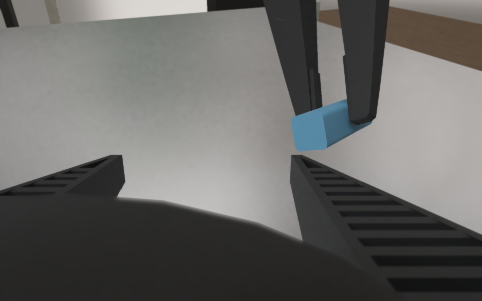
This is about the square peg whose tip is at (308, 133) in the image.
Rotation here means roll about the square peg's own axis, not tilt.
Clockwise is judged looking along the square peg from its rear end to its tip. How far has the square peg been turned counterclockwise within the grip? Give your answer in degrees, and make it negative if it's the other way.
9
